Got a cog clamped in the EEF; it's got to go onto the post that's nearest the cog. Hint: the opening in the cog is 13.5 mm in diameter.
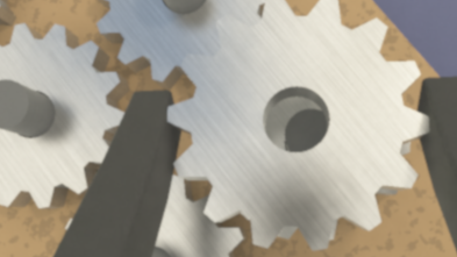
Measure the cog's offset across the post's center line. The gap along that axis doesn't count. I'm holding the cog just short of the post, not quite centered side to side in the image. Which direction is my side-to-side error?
Leftward.

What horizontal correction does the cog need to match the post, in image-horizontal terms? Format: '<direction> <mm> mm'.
right 3.5 mm

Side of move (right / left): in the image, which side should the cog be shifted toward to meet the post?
Right
